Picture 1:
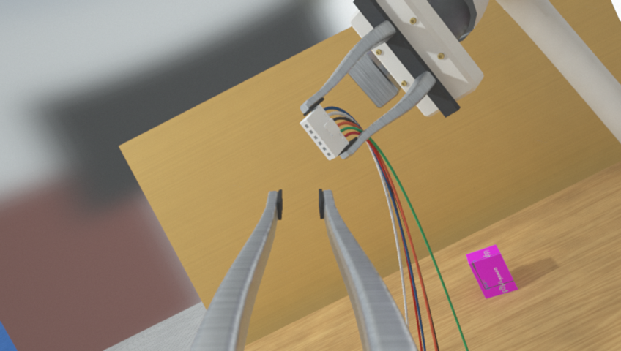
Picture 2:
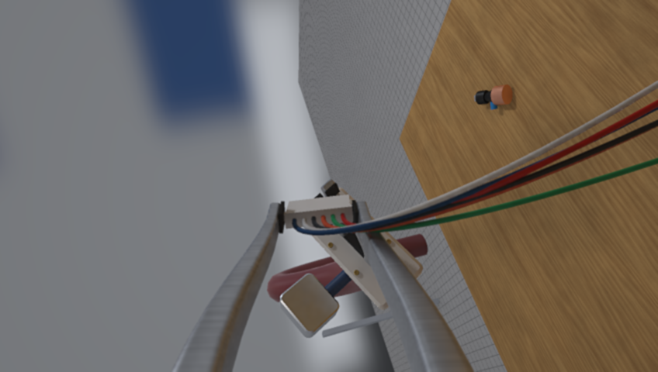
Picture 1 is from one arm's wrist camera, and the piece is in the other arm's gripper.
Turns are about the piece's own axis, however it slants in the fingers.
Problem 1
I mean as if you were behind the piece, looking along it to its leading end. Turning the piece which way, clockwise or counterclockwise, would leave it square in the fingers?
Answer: clockwise
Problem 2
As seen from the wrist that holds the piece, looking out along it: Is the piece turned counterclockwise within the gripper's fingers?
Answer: yes
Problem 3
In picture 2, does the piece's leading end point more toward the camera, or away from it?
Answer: away
